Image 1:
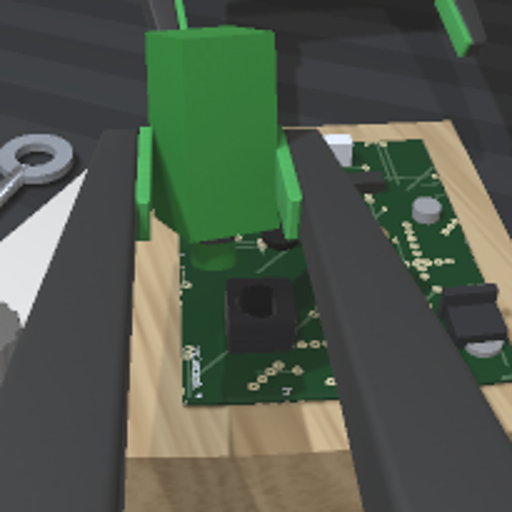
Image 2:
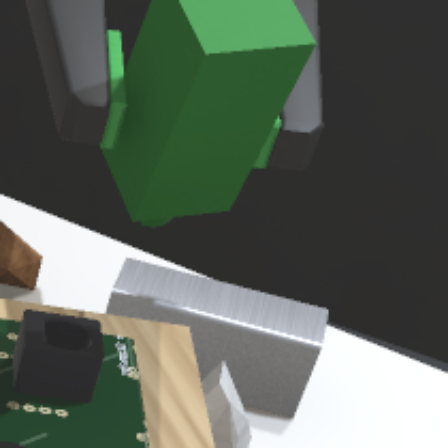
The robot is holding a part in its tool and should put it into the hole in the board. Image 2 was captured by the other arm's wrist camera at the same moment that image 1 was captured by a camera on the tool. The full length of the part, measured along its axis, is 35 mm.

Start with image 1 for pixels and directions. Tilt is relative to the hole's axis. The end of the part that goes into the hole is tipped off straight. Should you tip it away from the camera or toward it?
away
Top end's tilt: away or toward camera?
away
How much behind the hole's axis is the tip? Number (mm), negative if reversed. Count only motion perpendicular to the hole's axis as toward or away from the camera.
-9.9
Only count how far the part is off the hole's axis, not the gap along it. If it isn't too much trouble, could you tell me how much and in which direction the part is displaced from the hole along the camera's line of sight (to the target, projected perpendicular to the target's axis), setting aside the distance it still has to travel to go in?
9.9 mm toward the camera
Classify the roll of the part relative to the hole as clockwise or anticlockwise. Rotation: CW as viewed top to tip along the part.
Anticlockwise
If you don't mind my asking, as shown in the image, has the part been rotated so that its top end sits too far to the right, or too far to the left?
Its top end sits 4° too far to the left.
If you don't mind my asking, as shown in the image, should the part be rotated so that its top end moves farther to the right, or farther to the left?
Its top end should move 4° farther to the right.
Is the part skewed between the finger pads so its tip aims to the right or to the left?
Right
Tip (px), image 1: (215, 262)
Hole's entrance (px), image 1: (260, 299)
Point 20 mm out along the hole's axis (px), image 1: (266, 209)
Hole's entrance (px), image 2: (63, 333)
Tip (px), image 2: (148, 208)
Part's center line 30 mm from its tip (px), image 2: (222, 40)
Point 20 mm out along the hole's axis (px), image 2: (97, 207)
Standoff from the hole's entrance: 16.9 mm
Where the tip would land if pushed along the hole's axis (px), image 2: (117, 311)
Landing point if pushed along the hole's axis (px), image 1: (213, 338)
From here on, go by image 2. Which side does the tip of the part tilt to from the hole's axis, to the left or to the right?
Left
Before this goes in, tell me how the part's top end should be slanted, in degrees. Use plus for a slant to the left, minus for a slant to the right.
+5°
